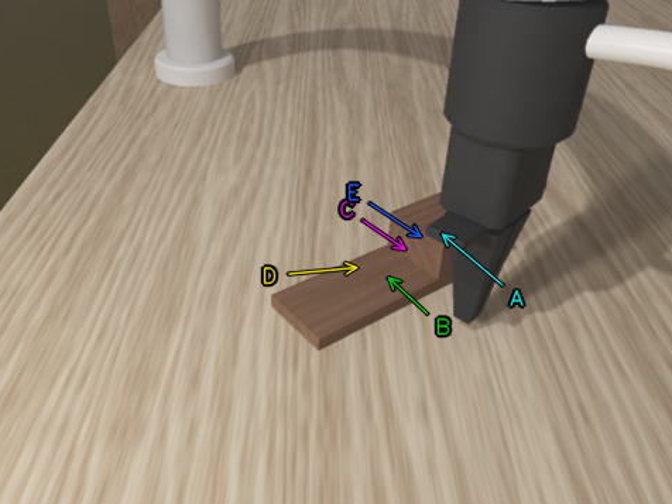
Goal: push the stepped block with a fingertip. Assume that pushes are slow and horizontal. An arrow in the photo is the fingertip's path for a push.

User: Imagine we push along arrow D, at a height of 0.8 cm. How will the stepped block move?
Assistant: It slides, and turns counterclockwise by about 10° (seen from above).
